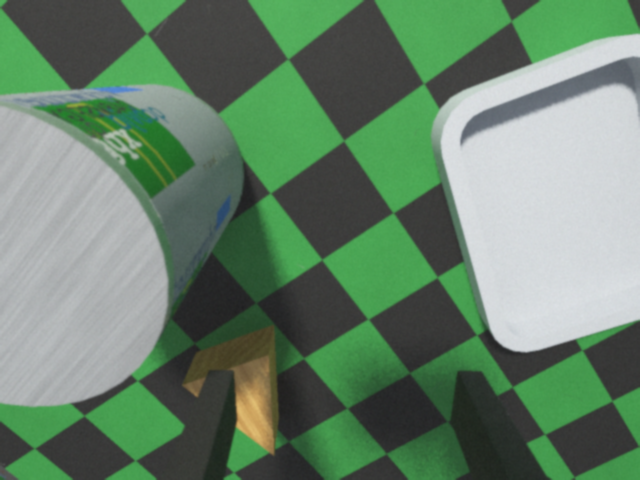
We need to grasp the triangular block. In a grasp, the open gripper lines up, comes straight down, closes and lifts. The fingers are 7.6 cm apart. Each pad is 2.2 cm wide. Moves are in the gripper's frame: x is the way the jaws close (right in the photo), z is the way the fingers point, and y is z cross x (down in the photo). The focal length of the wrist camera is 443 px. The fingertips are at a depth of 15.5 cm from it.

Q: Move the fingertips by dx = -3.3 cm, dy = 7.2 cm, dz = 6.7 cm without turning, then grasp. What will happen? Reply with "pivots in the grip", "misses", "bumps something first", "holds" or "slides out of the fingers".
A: holds

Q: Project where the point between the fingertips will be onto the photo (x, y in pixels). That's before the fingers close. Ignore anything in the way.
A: [274, 419]

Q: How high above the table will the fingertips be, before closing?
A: 0.8 cm
